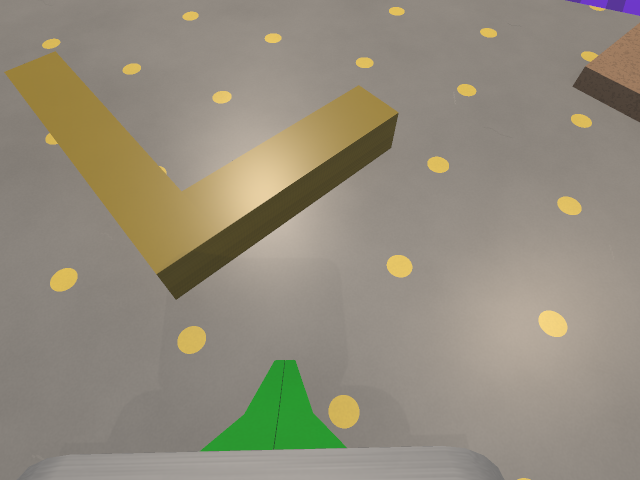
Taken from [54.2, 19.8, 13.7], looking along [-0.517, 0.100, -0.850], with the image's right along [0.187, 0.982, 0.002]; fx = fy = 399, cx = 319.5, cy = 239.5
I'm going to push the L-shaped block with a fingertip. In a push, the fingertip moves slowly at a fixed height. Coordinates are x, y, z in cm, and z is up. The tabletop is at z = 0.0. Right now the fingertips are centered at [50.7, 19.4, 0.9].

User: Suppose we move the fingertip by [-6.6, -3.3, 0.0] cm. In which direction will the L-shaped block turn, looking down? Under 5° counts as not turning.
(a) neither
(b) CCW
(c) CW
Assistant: c

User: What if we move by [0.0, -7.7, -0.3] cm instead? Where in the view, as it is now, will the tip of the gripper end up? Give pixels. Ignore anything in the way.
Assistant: [33, 414]

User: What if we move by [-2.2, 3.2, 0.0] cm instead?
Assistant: [365, 286]

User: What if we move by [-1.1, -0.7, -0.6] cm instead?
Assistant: [261, 341]

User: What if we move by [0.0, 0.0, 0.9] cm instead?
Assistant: [283, 355]
